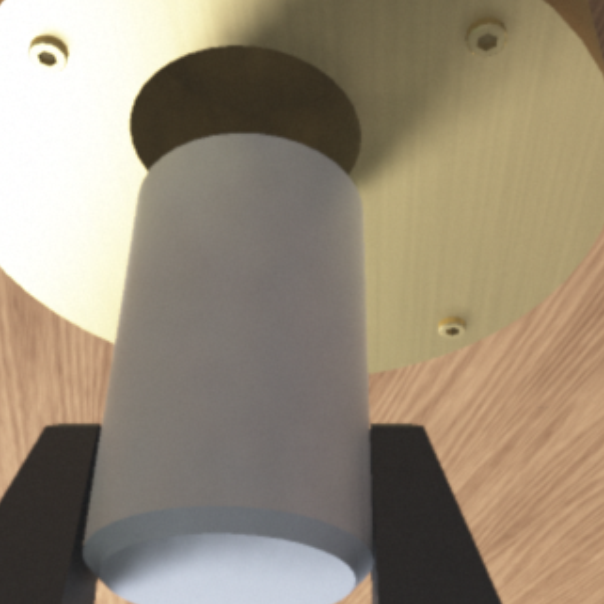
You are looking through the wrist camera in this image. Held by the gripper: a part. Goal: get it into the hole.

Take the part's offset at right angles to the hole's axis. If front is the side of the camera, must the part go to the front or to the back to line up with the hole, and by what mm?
To the front, 5.6 mm.
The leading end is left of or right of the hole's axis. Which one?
right
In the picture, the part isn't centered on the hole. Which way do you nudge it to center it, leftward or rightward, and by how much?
Leftward, 1.4 mm
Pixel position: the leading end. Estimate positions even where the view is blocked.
(251, 205)
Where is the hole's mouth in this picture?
(246, 139)
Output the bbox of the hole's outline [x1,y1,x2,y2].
[129, 45, 360, 216]
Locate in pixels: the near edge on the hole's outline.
(251, 46)
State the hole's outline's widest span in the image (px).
233 px
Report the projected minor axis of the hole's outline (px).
169 px
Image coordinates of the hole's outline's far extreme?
(241, 216)
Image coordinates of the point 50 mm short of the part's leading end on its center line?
(230, 545)
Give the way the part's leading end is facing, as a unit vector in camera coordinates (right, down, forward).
[0.00, -0.83, 0.55]
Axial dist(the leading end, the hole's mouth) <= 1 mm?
no
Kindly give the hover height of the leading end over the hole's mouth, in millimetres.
7.1 mm
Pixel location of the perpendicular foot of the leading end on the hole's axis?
(243, 177)
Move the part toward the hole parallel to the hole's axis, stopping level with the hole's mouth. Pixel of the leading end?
(253, 169)
